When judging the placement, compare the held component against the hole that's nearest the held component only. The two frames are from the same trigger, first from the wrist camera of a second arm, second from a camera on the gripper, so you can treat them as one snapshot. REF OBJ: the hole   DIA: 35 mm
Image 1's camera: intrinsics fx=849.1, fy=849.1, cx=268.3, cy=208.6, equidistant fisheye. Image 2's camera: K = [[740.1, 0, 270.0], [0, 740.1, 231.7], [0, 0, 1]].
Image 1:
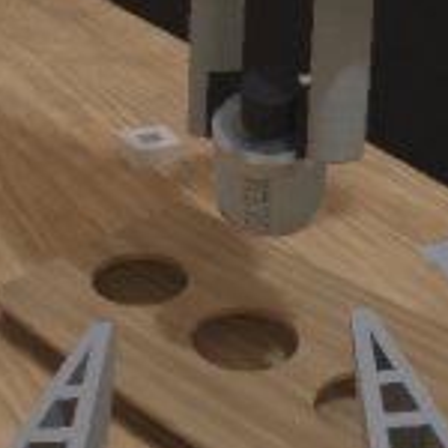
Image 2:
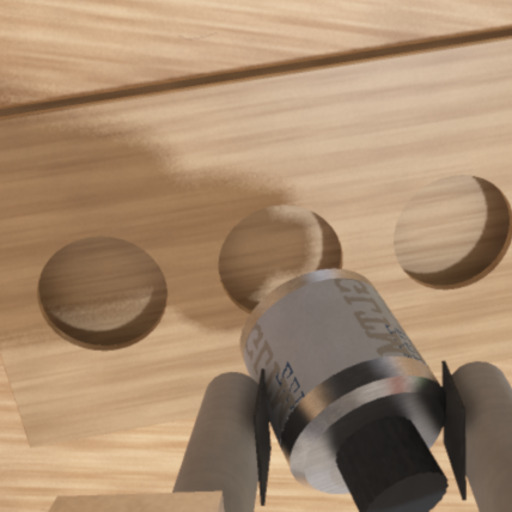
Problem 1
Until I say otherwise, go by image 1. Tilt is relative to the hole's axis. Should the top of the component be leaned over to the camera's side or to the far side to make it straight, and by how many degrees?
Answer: To the far side, 20 degrees.
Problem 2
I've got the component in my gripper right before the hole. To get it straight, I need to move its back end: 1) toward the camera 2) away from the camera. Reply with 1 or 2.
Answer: 2
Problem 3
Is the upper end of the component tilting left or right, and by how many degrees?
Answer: Left, 2 degrees
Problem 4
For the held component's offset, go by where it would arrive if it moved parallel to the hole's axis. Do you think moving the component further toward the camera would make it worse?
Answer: No
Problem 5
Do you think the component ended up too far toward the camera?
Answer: No
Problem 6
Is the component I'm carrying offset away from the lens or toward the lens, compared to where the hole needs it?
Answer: It's offset away from the lens.
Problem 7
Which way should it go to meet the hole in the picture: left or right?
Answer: Left
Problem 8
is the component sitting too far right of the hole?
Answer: yes
